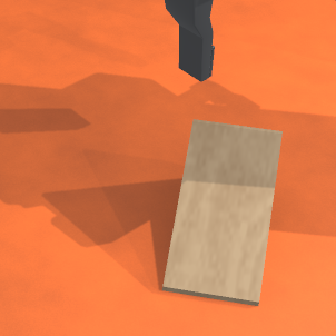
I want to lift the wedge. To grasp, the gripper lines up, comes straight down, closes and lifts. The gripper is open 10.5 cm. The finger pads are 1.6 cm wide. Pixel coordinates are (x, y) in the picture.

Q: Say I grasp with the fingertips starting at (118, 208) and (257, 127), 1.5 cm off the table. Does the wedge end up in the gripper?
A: No
